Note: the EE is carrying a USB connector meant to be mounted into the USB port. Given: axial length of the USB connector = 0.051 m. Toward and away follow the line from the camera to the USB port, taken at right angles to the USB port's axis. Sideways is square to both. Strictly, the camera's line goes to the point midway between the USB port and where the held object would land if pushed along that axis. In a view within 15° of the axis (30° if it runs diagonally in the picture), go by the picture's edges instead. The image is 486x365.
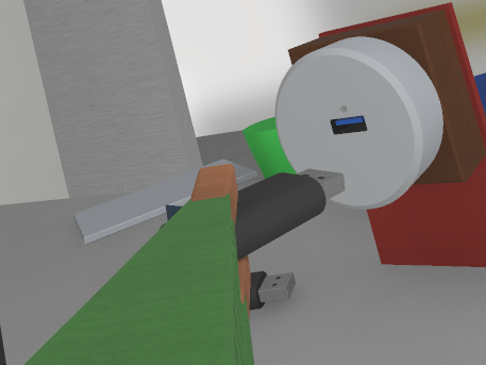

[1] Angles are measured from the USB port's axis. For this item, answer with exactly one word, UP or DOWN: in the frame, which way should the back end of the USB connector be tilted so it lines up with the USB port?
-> DOWN

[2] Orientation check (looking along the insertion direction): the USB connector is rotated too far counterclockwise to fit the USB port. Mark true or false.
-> False

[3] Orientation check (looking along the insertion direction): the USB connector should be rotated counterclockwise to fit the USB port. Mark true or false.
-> True

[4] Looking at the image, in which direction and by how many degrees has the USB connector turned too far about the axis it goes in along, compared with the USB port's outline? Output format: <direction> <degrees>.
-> clockwise 8

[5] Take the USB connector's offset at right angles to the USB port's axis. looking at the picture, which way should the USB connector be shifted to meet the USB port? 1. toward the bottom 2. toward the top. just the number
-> 2

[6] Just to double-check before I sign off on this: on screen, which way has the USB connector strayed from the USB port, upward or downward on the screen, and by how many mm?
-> Downward, 8 mm

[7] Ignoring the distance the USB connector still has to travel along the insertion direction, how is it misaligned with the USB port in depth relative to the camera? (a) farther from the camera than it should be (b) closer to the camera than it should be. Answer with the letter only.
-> b

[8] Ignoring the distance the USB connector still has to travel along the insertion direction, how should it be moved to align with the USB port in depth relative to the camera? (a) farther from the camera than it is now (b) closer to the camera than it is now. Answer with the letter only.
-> a

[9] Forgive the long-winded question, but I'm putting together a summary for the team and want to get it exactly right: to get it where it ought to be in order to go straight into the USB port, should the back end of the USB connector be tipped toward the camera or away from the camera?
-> Toward

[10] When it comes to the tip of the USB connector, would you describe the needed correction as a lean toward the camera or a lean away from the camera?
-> Away

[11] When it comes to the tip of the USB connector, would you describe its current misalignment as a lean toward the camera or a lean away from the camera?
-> Toward
